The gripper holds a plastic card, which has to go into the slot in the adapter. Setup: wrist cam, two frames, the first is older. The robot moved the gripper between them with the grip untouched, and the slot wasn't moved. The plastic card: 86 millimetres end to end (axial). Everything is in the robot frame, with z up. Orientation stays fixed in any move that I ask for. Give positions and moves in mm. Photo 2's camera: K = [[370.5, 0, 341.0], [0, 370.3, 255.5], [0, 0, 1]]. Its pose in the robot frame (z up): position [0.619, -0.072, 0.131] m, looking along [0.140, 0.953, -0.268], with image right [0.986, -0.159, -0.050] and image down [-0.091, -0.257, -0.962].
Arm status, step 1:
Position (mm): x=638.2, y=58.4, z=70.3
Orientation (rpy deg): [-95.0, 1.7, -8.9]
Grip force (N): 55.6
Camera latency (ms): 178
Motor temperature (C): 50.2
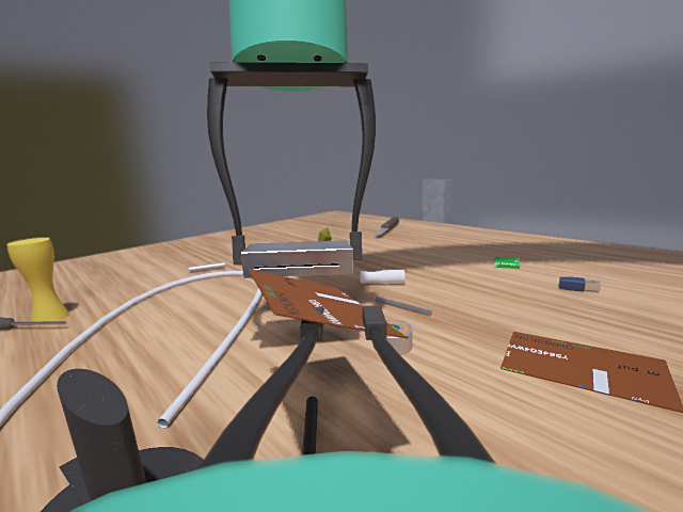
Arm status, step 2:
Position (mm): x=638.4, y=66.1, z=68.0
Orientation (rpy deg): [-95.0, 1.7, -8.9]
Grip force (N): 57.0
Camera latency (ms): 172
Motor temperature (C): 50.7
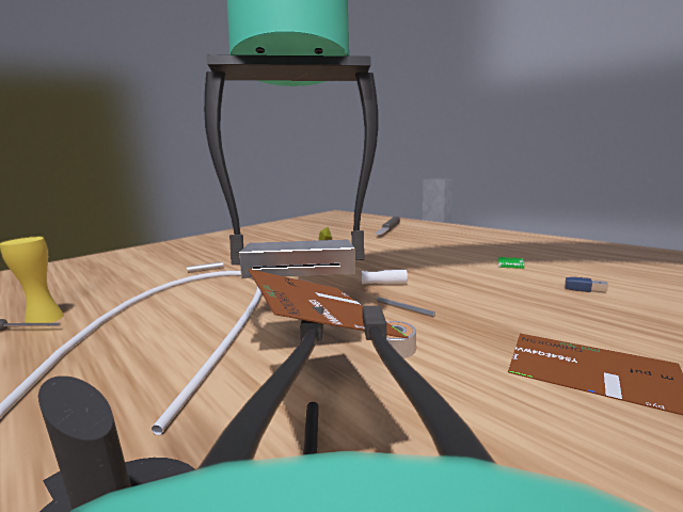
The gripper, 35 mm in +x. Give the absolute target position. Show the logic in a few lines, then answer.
Now at x=638.4, y=66.1, z=68.0
Move by x=35.0, y=0.0, z=0.0
x: 638.4 + 35.0 = 673.4
y: 66.1 + 0.0 = 66.1
z: 68.0 + 0.0 = 68.0
Answer: x=673.4, y=66.1, z=68.0
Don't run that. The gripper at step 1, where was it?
x=638.2, y=58.4, z=70.3
